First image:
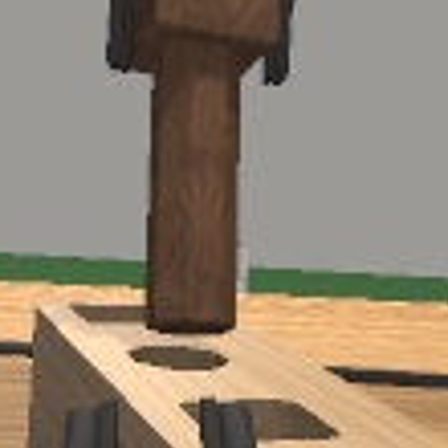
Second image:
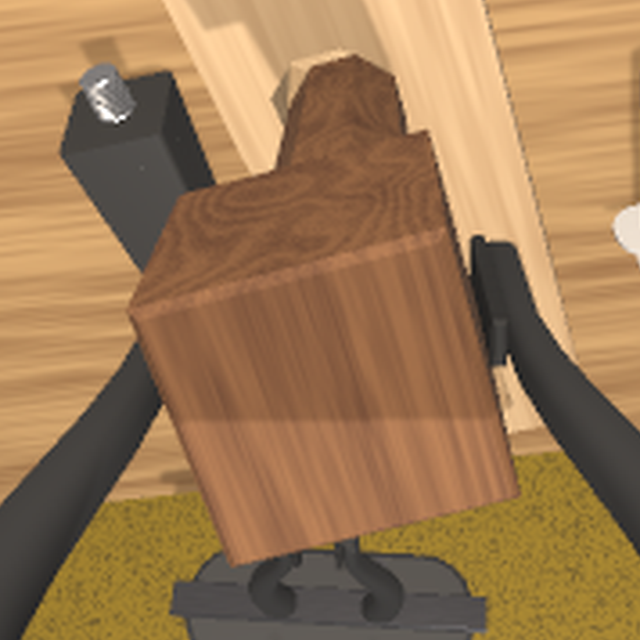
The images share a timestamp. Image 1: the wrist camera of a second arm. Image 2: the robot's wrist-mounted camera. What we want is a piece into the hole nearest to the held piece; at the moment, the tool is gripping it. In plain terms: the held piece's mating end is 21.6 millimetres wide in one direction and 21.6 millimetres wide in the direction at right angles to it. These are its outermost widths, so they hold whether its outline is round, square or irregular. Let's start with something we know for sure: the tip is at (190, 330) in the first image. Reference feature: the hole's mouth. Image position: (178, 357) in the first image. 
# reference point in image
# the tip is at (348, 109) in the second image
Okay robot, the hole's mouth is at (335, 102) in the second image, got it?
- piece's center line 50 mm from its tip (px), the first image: (194, 140)
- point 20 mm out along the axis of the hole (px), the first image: (184, 278)
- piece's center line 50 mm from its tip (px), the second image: (343, 205)
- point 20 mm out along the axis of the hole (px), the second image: (336, 166)
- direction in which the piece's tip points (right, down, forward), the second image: [-0.03, -0.33, 0.94]
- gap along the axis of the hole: 6 mm
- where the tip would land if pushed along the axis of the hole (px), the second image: (347, 89)
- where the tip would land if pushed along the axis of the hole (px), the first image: (187, 355)
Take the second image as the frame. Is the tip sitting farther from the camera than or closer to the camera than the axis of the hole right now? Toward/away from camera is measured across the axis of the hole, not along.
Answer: closer
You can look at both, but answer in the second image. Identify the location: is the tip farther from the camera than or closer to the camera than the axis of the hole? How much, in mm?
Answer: closer, 3 mm
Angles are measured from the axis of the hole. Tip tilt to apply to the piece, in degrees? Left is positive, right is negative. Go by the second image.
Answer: +1.8°
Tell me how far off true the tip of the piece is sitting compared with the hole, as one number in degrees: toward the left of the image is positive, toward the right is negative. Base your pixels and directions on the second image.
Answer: -1.8°
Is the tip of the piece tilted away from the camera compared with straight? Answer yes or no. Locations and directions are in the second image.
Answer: yes
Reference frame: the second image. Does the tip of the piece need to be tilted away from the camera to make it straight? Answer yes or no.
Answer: no
